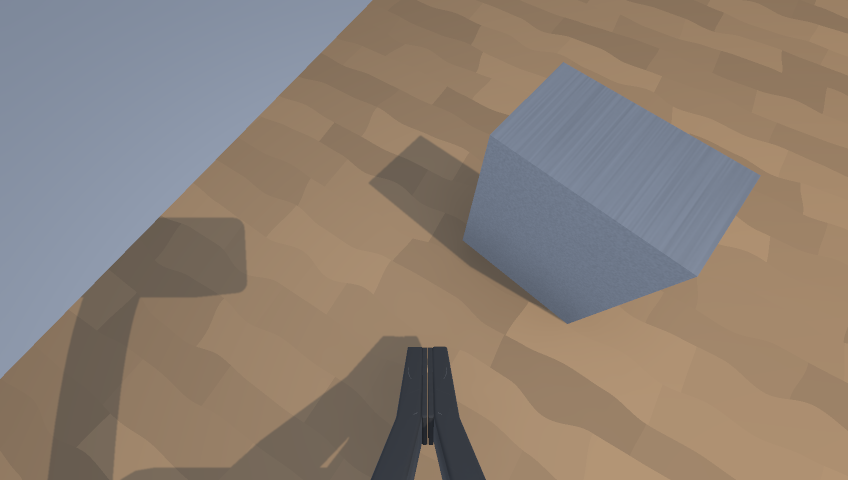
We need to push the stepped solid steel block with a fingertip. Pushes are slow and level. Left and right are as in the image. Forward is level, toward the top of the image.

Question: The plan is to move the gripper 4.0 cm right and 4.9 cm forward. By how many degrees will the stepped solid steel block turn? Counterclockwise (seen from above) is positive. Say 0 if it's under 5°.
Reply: -6
